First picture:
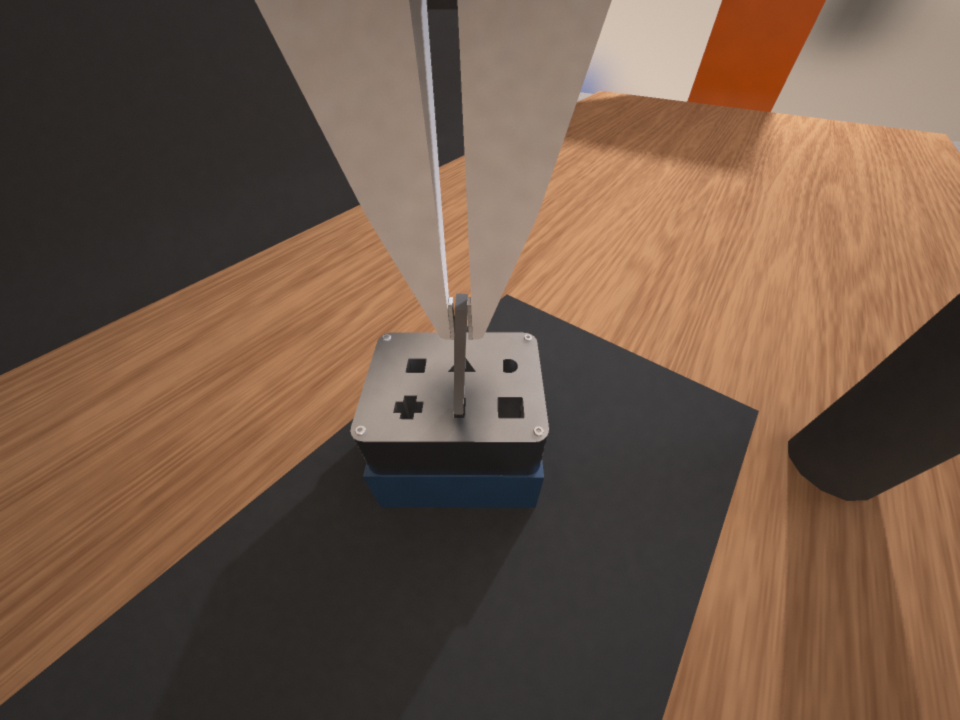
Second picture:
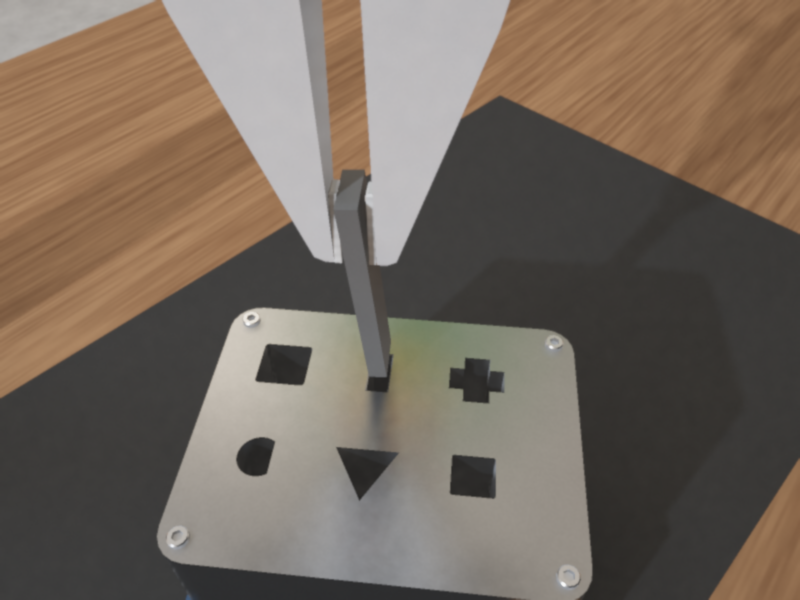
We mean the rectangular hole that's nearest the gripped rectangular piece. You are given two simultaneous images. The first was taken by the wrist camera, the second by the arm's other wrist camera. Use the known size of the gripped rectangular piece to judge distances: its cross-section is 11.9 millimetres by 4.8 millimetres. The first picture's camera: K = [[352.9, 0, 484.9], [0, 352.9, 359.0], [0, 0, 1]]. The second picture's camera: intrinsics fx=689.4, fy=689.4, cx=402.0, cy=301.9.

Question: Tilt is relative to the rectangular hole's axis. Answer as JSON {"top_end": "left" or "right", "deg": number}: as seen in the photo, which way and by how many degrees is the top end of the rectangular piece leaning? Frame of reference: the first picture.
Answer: {"top_end": "right", "deg": 4}
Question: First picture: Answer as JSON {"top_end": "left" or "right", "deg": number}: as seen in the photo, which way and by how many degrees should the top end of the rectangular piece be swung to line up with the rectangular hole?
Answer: {"top_end": "left", "deg": 4}
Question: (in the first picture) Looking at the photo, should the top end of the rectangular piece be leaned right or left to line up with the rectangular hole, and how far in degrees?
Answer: Left, 4°
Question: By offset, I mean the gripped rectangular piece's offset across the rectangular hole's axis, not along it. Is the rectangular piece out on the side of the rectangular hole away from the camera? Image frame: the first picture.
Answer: No
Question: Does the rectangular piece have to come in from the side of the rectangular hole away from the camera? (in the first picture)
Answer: No
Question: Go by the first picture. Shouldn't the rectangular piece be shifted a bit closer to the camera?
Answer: No
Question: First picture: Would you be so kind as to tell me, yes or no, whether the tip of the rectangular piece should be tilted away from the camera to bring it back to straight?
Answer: Yes
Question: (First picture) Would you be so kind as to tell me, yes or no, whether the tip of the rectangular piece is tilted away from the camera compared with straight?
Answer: No
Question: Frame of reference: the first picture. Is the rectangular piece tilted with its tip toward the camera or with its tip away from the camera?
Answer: It's tilted 5° with its tip toward the camera.
